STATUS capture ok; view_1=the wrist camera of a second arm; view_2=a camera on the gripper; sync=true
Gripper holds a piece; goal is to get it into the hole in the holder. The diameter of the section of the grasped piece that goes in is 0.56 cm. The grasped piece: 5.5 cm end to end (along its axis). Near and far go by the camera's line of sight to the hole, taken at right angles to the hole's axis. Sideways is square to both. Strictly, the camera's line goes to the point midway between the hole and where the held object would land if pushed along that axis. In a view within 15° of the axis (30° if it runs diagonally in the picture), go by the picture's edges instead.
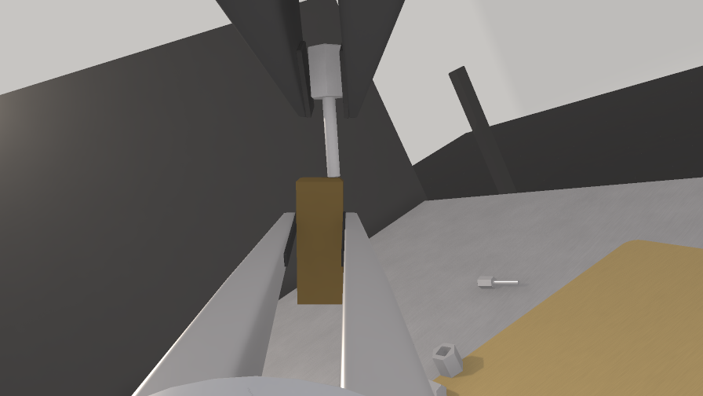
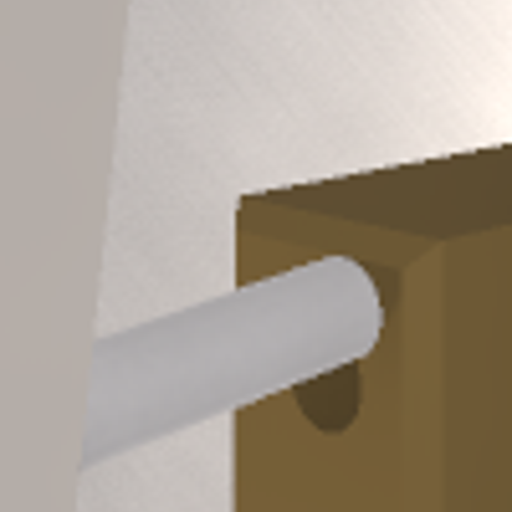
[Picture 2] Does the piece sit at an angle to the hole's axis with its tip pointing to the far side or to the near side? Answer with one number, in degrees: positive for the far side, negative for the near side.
2

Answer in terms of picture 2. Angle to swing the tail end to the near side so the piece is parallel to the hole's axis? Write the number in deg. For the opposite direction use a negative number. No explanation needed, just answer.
-2

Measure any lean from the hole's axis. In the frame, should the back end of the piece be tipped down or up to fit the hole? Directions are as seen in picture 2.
up

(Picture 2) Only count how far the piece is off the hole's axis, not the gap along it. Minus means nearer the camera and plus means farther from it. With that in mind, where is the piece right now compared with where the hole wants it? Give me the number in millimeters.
-3.7 mm

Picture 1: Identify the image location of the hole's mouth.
[324, 177]

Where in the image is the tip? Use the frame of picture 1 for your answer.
[333, 176]

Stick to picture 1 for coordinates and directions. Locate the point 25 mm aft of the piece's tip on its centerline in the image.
[330, 119]

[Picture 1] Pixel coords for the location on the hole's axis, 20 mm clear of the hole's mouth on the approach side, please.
[323, 132]

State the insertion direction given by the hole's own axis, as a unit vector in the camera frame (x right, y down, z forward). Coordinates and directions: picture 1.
[0.00, 1.00, 0.08]

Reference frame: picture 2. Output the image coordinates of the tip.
[348, 305]

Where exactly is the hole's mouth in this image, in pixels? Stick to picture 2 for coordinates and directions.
[325, 378]

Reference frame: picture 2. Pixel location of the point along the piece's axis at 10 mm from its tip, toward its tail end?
[213, 356]

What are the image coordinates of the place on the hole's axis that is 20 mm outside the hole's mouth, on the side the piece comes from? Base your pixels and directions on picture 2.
[19, 469]

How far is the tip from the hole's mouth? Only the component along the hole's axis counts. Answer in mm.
0.4 mm

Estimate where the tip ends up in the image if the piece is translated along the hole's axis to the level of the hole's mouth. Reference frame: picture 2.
[352, 304]

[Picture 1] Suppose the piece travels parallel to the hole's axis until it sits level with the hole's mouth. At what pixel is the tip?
[333, 177]

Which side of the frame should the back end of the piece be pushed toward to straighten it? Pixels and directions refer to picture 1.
Right

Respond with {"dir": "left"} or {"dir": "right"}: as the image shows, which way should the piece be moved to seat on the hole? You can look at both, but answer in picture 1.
{"dir": "left"}

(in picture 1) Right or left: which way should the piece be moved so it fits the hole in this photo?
left
